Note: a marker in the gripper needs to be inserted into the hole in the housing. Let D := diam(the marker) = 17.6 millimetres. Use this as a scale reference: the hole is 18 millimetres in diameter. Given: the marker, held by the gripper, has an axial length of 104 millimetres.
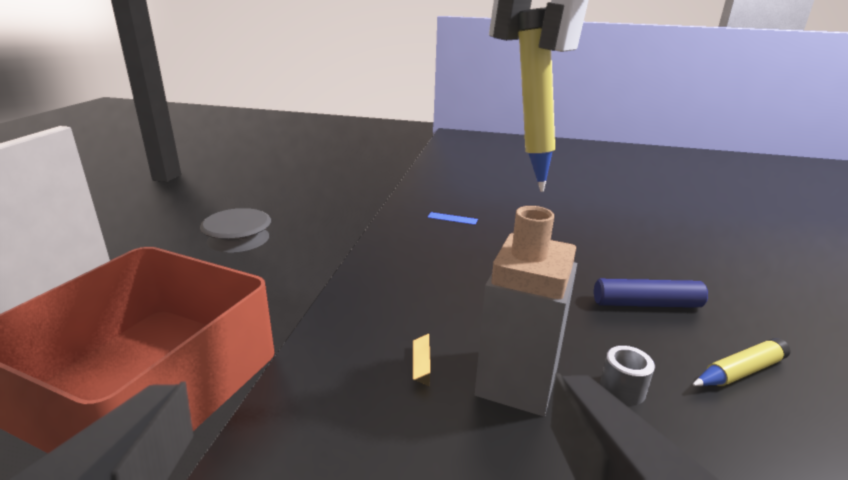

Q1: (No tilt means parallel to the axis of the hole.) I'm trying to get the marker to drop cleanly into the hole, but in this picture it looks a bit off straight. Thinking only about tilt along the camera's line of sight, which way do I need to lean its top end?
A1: Toward the camera
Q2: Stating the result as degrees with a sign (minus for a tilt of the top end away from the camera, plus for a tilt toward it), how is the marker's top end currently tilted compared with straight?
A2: -5°
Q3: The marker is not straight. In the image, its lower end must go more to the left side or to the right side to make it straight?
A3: left
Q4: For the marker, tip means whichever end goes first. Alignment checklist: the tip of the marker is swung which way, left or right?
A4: right
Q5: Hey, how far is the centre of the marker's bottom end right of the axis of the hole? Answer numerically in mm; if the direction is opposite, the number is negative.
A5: 2.4
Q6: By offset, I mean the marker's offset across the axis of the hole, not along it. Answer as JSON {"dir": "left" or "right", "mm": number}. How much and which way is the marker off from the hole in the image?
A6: {"dir": "right", "mm": 2.4}
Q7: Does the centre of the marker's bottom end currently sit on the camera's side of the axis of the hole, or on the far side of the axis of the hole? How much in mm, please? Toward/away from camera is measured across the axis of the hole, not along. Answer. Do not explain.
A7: 1.8 mm to the camera's side
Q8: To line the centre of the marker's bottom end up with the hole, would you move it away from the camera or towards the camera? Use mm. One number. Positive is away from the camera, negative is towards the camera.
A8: 1.8
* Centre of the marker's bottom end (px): [542, 191]
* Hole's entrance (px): [535, 213]
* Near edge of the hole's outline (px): [534, 218]
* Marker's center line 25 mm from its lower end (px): [540, 151]
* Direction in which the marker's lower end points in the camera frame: [0.13, 0.93, 0.34]
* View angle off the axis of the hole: 67°
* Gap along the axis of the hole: 16.0 mm
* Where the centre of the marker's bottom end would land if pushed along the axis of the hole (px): [538, 214]
